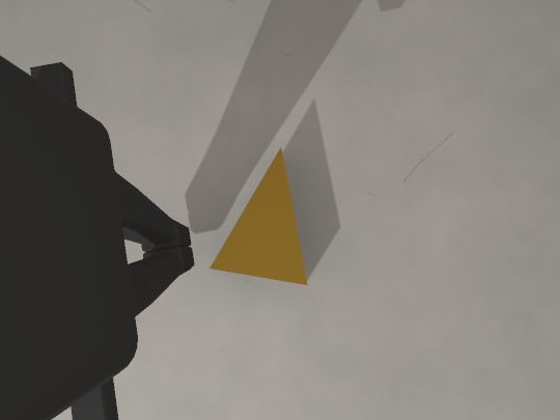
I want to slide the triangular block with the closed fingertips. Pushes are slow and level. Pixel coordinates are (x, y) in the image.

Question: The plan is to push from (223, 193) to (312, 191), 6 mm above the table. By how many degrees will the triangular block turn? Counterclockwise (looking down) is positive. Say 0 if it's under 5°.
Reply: -48
